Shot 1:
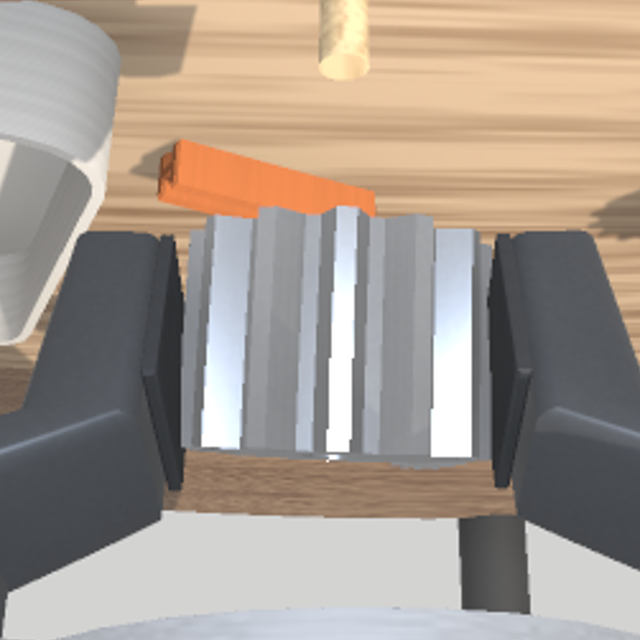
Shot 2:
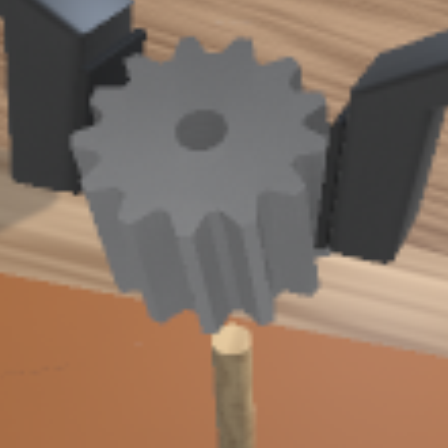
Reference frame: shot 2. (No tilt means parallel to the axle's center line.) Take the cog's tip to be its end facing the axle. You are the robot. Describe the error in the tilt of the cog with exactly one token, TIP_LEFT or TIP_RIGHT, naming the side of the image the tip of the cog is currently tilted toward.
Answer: TIP_RIGHT
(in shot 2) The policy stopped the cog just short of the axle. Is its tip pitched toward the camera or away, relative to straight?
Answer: Its tip is pitched away from the camera.
